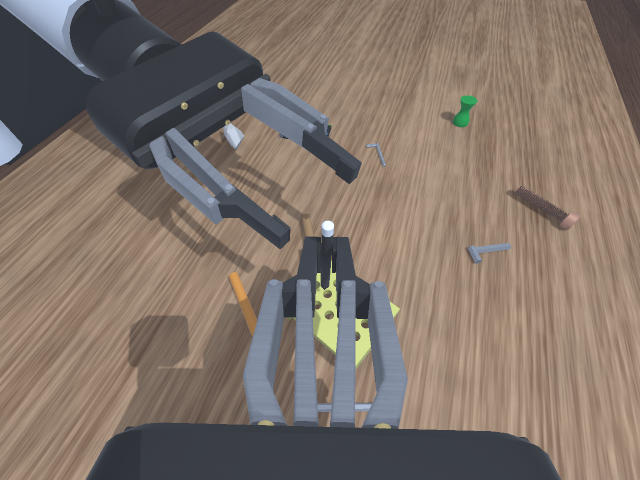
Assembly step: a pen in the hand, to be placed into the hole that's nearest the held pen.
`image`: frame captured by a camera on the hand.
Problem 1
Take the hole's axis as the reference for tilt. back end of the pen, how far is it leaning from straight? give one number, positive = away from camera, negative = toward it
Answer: -2°
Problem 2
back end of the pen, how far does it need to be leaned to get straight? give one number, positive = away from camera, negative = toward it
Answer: +2°
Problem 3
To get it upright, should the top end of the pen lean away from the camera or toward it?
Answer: away
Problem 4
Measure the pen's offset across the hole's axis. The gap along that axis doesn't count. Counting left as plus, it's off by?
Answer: 2.3 mm
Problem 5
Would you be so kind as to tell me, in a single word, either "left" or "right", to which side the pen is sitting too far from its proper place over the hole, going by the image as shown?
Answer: left
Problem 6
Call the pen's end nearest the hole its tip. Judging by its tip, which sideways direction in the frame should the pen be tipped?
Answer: Right
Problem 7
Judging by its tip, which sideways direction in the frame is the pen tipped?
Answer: Left
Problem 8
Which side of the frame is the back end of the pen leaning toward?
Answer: Right
